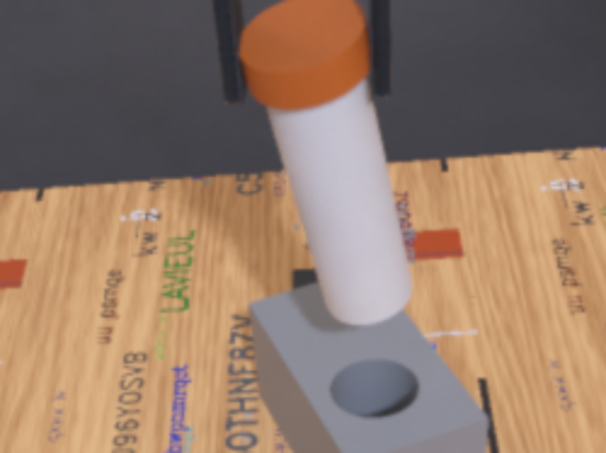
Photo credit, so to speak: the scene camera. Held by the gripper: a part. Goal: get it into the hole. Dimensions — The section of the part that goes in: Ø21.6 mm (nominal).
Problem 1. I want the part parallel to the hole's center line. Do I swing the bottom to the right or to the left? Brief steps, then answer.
Bottom at [369, 295]
50 mm back along its center line: [325, 125]
If it were straight, that would be at [363, 105]
The difference has a component of 38.3 px to the left
At about 4.71 px/mm, that's 38.3 / 4.71 = 8.1 mm
Its back end leans asin(8.1 / 50) = 9° that way, so its bottom points to the right
Answer: left

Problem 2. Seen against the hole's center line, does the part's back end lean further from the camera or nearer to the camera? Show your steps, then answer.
If it were straight, the part would be seen about 53° from end-on
It's seen about 47° from end-on
Its back end leans 53 - 47 = 6° nearer to the camera, so its bottom points further from the camera
Answer: nearer

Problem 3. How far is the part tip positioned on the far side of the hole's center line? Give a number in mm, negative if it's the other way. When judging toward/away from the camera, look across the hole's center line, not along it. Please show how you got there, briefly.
Bottom at [369, 295], hole at [374, 387]
Gap along the axis ≈ 28.5 mm
Pushed straight in, it lands at [372, 383]
Its miss has a component of 4.0 px further from the camera
Scale that way ≈ 2.53 px/mm
Offset = 4.0 / 2.53 = 1.6 mm
Answer: 1.6

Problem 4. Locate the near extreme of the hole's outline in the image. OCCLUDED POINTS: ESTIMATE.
[375, 418]

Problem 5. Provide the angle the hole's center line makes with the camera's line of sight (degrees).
49°

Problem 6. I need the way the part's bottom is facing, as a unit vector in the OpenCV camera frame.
[0.25, 0.57, 0.78]

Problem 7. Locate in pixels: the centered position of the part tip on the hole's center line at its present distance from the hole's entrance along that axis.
[371, 299]
